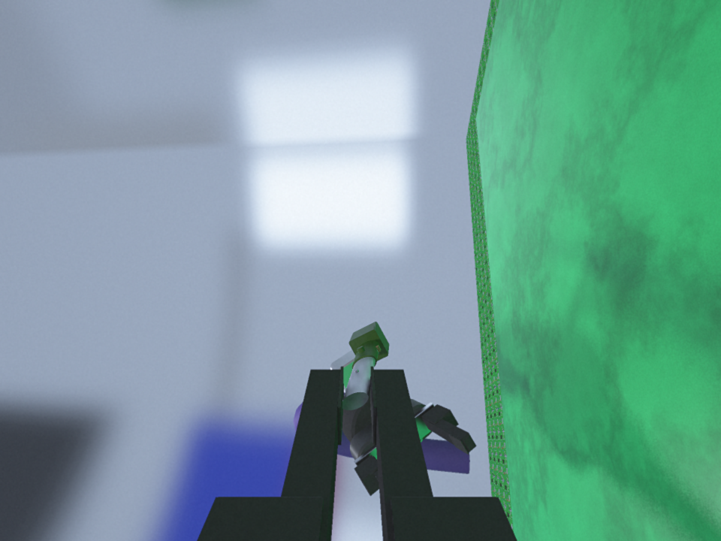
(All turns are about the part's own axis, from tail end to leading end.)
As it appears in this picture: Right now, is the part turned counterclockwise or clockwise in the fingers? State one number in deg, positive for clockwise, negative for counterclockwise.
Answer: -29
